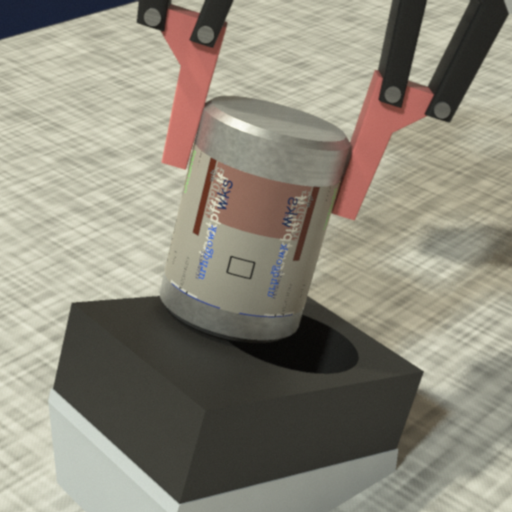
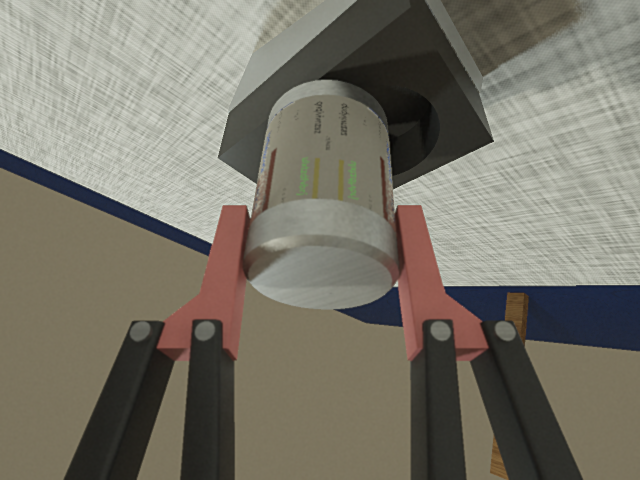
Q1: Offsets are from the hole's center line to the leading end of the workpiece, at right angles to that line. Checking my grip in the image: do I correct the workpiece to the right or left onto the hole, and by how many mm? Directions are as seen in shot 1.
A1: Right, 19.7 mm

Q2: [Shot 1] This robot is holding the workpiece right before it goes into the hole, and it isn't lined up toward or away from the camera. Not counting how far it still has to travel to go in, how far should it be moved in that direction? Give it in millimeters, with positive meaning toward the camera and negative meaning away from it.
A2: +2.6 mm

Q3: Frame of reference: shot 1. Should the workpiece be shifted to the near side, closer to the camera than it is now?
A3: Yes
